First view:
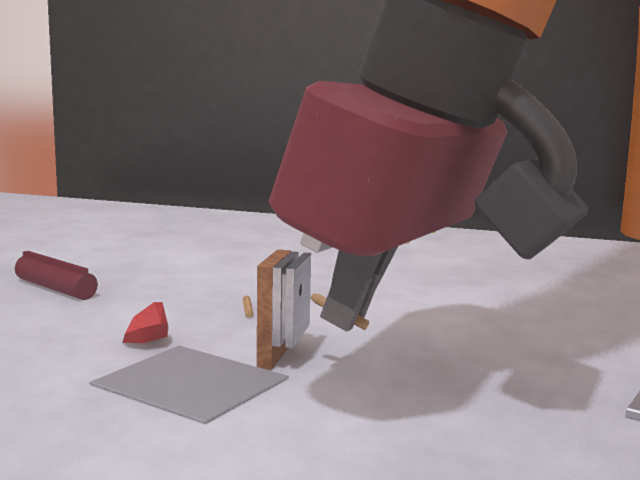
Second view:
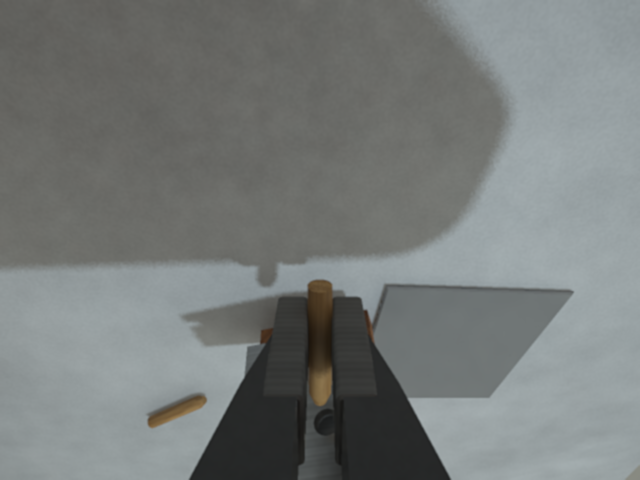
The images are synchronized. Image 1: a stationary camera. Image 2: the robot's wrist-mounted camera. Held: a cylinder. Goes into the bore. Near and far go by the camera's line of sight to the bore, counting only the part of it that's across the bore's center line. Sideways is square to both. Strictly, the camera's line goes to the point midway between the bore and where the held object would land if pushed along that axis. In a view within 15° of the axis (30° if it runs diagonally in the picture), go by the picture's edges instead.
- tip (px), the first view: [312, 296]
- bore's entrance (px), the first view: [300, 290]
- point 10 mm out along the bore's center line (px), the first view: [321, 291]
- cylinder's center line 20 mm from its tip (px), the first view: [347, 315]
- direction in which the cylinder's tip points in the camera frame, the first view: [-0.83, -0.42, 0.36]
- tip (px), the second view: [319, 400]
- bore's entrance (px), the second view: [326, 421]
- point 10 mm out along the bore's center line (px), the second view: [315, 403]
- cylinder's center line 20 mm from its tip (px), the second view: [319, 329]
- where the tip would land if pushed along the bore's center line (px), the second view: [326, 411]
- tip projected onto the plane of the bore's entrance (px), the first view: [300, 294]

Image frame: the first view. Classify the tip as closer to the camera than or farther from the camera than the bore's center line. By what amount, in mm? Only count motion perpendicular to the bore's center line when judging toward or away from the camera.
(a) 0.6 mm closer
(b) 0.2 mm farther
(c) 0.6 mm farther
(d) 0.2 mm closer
c

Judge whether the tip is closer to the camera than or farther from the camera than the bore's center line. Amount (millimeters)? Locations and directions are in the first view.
0.6 mm farther

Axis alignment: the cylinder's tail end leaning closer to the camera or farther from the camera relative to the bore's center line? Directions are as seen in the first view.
closer

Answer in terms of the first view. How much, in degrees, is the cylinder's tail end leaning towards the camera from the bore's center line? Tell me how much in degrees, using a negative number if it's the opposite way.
9.7

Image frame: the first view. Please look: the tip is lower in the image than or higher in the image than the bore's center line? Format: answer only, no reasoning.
lower

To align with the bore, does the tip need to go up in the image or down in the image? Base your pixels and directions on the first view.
up

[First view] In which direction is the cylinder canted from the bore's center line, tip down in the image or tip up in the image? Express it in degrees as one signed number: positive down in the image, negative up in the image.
-22.0

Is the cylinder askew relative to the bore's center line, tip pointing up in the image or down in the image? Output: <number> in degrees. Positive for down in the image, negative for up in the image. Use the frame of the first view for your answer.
-22.0
